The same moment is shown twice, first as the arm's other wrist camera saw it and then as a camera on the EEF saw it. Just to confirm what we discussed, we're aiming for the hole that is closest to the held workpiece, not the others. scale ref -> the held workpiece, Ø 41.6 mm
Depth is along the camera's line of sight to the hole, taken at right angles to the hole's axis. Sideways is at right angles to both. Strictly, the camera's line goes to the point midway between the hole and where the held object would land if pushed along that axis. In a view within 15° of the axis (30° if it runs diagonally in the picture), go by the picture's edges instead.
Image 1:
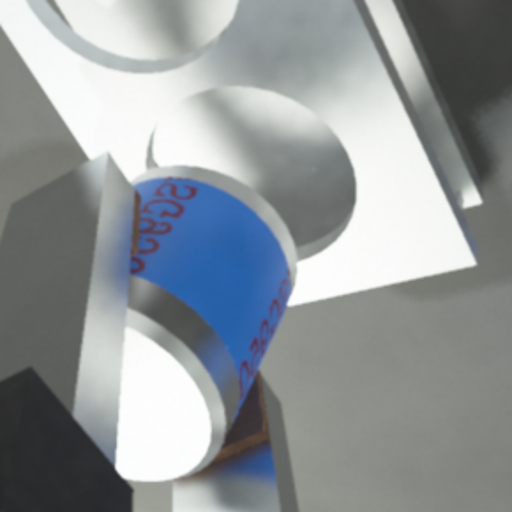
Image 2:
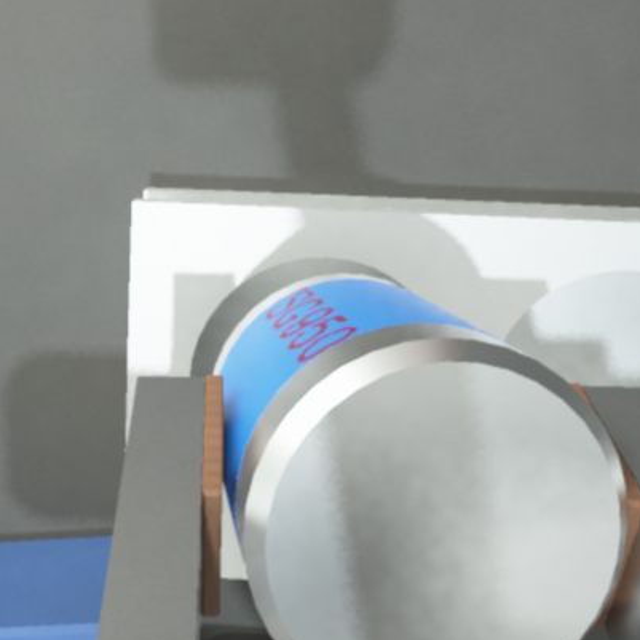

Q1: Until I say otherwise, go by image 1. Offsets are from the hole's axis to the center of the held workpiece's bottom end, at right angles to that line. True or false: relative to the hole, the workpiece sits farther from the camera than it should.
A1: True

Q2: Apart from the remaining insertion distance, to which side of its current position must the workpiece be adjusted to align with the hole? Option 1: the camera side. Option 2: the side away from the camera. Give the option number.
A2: 1

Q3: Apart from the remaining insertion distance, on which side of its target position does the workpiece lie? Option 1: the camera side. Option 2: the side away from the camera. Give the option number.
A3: 2

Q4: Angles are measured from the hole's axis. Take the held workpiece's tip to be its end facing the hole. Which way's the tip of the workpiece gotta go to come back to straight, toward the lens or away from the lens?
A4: Toward

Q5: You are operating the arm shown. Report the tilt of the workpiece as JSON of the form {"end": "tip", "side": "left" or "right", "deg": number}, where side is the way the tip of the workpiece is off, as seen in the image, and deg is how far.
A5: {"end": "tip", "side": "right", "deg": 6}

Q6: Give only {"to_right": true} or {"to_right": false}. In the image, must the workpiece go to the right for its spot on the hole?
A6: {"to_right": true}
